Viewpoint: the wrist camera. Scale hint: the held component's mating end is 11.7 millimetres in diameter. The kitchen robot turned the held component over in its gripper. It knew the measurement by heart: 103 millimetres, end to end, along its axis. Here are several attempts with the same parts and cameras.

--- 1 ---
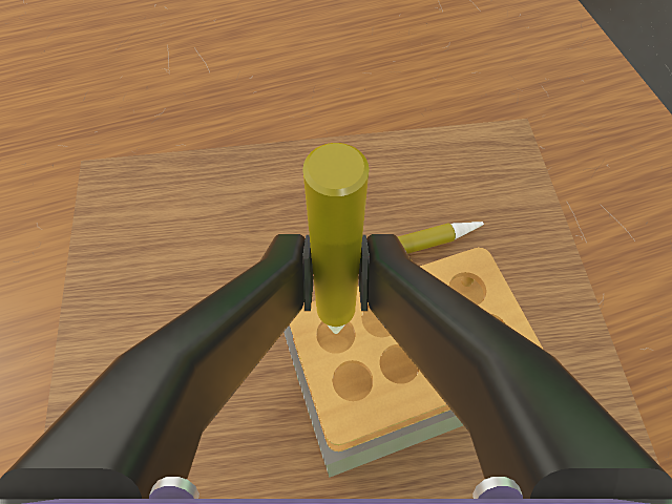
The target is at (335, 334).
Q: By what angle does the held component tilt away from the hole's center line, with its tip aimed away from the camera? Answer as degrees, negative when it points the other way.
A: 0
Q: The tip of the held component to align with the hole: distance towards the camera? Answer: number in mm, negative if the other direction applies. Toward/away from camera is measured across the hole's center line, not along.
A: 0
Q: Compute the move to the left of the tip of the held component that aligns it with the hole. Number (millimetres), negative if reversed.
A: 0
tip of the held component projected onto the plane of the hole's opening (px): (335, 334)

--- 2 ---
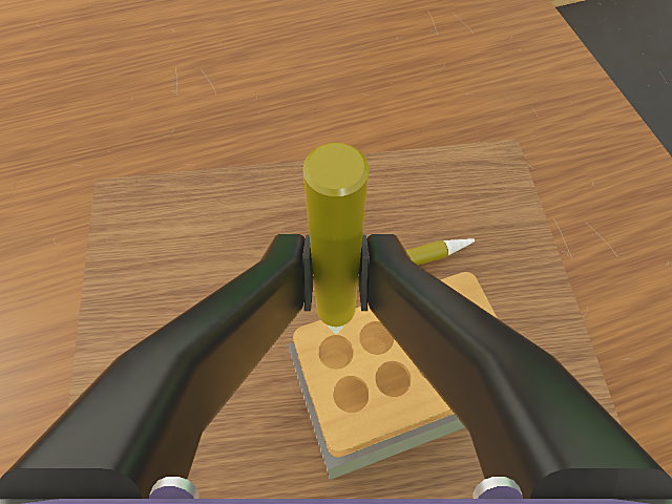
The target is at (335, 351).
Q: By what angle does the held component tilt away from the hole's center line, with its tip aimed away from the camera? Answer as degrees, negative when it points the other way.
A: 0
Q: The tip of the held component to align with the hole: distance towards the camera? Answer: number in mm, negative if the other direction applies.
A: 0
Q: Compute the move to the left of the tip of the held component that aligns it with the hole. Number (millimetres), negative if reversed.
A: 0
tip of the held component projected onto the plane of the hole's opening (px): (335, 351)

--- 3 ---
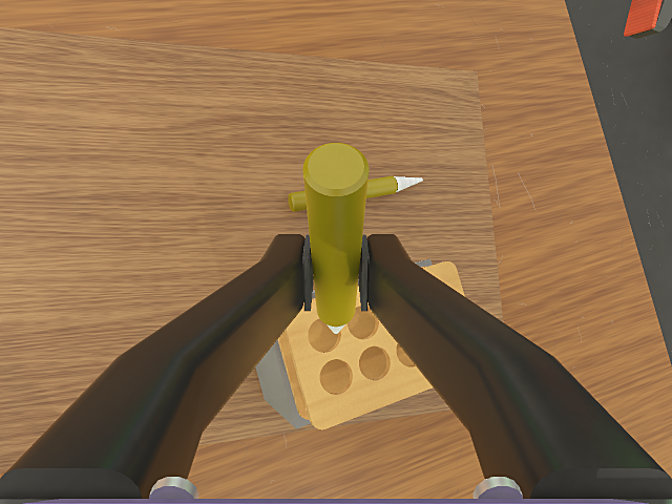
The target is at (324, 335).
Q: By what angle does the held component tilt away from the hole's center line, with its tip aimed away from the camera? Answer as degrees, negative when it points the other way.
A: 18
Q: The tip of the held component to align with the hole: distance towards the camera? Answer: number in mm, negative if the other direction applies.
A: -4
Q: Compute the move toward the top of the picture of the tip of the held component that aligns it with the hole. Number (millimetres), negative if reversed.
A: -2
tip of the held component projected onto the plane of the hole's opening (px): (315, 329)

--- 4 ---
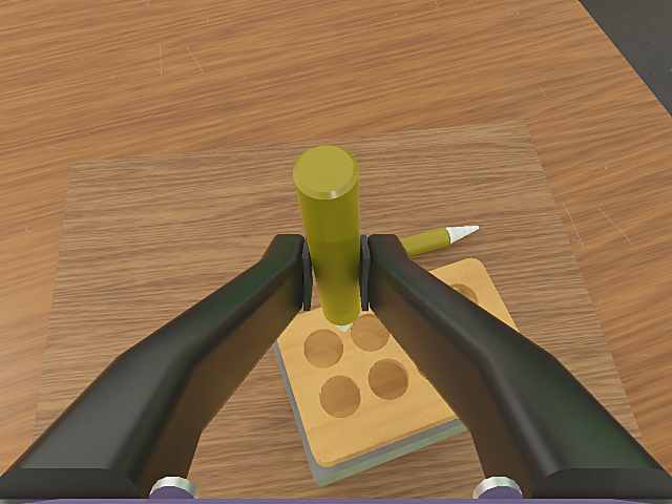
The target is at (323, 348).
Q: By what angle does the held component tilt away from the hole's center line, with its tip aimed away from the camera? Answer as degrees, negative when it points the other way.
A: 0
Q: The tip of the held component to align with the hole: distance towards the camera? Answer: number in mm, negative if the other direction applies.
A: 7
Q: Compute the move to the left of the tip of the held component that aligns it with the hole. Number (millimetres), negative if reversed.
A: 8
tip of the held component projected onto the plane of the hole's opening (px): (343, 330)

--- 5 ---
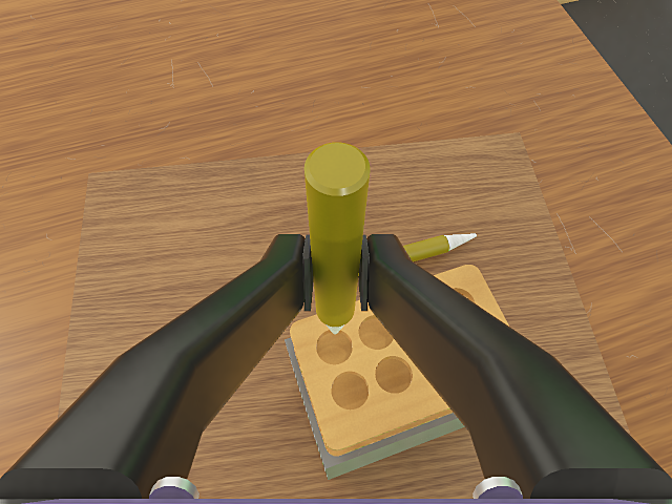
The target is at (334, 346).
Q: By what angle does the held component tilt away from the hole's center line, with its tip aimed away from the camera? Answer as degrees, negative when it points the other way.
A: 0
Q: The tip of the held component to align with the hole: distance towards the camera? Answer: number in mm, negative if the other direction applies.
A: 0
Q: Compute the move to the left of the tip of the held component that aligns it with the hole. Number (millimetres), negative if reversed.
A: 0
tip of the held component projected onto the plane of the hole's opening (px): (335, 346)

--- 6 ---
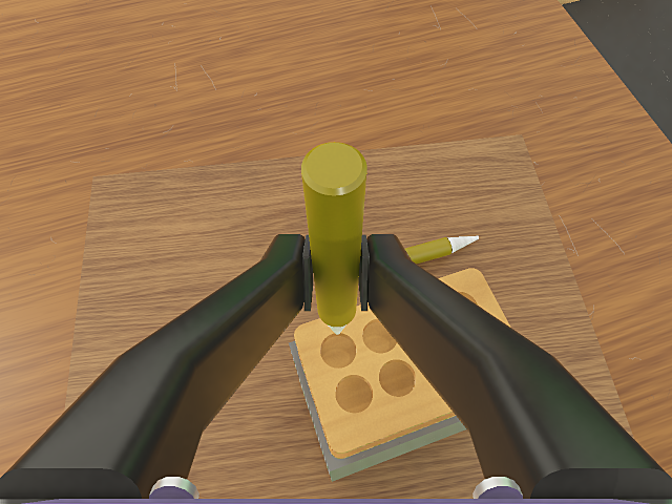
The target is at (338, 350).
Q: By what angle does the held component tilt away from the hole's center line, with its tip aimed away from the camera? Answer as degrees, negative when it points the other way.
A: 0
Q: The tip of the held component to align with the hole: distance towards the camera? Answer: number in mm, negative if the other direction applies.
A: 1
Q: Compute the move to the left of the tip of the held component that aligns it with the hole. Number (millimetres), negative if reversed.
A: 0
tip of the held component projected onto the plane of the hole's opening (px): (337, 348)

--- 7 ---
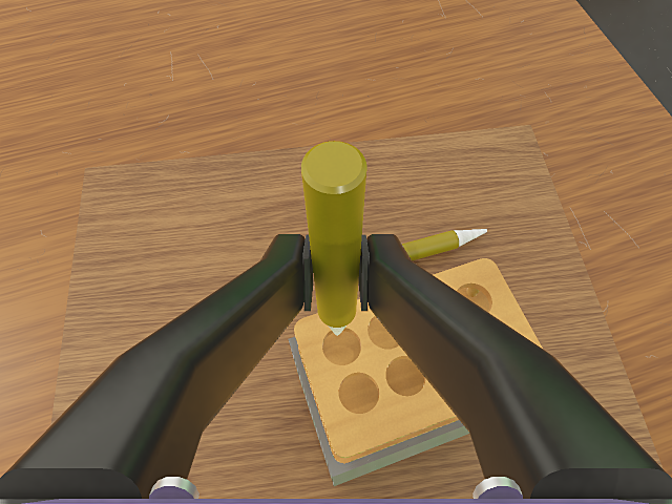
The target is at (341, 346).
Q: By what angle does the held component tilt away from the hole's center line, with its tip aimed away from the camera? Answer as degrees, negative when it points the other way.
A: 0
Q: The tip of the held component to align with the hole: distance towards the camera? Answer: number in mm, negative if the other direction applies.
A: 3
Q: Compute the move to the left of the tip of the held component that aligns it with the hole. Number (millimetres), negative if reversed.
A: -2
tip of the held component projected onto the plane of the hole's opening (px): (337, 337)

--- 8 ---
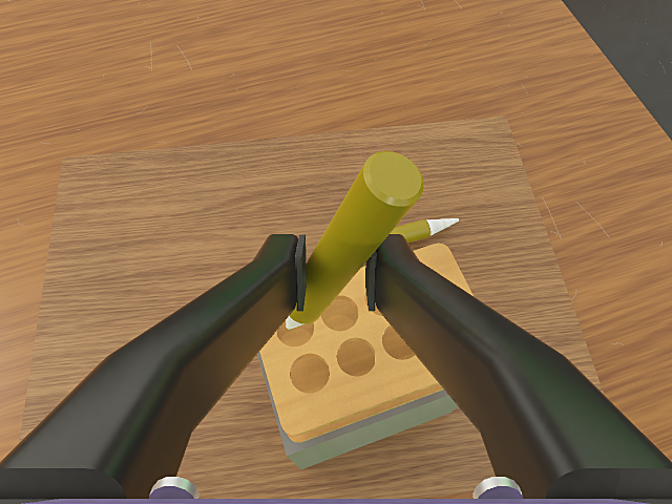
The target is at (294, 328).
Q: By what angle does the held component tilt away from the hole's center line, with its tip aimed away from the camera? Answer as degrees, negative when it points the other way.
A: 5
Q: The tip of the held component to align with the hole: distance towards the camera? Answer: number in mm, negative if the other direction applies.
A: -2
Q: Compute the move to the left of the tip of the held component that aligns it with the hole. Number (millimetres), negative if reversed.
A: -2
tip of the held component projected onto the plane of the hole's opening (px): (291, 334)
